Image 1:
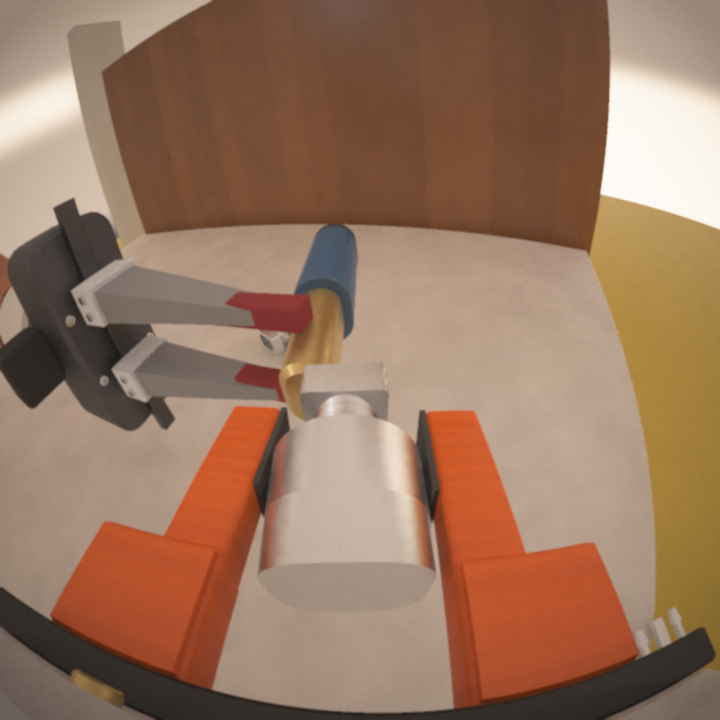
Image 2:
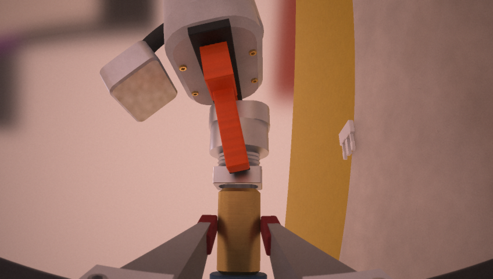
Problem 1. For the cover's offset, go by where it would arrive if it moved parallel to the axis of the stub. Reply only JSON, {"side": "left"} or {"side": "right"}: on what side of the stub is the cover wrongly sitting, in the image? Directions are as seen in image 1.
{"side": "right"}
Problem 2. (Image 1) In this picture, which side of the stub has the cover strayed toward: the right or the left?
It has strayed toward the right.
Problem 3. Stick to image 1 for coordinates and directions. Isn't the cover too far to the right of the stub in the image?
Yes
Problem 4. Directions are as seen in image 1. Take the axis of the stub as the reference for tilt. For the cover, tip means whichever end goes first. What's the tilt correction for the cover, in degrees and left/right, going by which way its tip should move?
3° right
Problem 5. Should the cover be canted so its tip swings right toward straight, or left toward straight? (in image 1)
Right
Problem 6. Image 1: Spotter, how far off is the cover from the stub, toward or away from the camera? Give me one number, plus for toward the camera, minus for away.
+3.1 mm
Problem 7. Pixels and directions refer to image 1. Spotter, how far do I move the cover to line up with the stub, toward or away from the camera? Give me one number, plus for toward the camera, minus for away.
-3.1 mm
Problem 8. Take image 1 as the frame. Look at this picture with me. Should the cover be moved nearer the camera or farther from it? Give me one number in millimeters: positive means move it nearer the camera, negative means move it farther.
-3.1 mm
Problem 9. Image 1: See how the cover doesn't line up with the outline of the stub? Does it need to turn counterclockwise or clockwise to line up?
counterclockwise
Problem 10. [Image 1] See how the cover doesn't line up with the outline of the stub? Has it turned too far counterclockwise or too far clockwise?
clockwise
